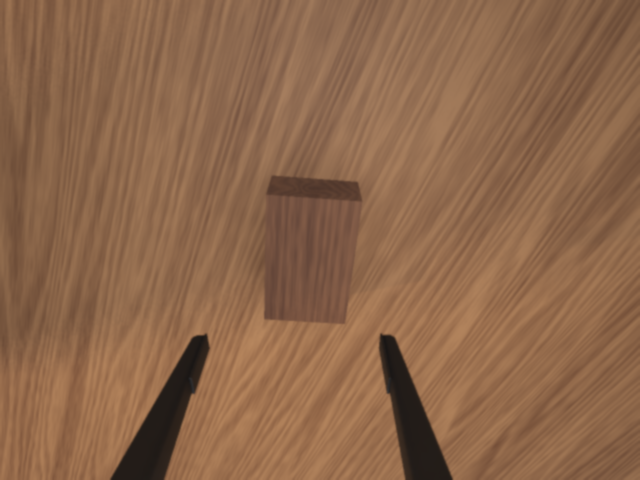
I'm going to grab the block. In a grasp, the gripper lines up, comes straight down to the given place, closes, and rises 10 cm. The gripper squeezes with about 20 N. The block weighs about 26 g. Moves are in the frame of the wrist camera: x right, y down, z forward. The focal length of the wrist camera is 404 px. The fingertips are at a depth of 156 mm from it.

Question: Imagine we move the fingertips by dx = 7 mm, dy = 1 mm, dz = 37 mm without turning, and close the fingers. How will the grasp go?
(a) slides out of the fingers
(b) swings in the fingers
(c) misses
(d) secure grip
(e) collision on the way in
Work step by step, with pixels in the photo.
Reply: Open fingertips: (244, 324) and (382, 324)
Their height above the table: 9 mm
Way in: clear.
Between the pads: nothing. They close 6 mm to the side of it.
Answer: c

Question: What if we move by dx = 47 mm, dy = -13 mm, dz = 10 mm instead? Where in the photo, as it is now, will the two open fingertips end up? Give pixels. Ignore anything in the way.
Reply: (329, 303) and (489, 303)

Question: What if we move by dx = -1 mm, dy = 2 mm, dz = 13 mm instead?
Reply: (215, 337) and (373, 336)

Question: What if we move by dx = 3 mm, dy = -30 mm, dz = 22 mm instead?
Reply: (228, 260) and (377, 260)

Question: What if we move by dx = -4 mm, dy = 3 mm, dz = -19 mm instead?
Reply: (182, 362) and (375, 361)

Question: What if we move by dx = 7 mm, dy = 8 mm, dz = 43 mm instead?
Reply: (246, 335) and (380, 335)
